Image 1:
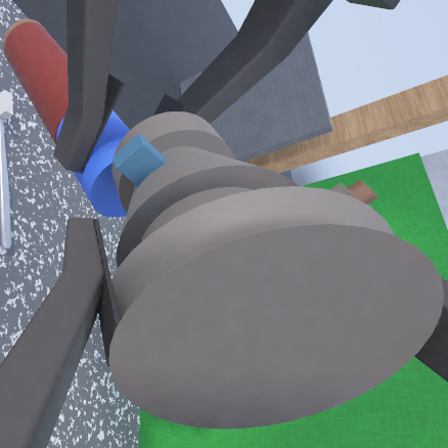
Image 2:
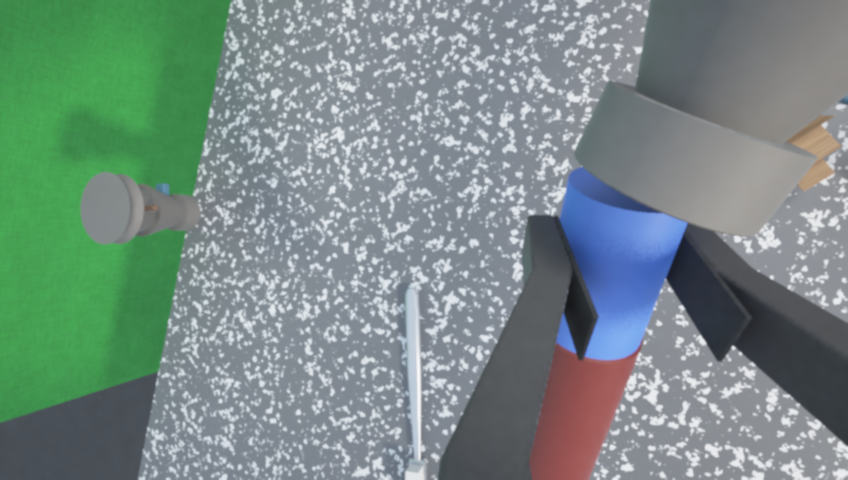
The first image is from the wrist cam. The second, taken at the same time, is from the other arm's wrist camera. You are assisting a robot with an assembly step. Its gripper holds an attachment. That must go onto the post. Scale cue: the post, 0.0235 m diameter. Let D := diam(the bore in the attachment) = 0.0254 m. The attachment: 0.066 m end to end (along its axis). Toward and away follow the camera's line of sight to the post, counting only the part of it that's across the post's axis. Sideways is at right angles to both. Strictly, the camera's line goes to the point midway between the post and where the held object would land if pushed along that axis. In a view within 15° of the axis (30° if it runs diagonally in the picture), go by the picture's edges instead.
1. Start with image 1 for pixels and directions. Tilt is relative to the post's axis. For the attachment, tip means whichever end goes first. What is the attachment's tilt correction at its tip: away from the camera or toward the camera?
The tip needs 13° toward the camera.
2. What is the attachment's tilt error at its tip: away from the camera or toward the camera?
The tip is off by 13° away from the camera.
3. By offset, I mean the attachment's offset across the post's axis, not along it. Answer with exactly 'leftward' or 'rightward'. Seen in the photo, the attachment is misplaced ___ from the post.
rightward
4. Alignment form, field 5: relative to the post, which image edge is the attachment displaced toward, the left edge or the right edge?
Right edge
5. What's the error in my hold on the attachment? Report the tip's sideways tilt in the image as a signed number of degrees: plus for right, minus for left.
8°
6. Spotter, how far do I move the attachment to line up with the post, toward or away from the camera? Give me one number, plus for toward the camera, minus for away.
-4.6 mm
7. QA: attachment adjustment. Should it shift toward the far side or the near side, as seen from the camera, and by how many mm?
Far side, 4.6 mm
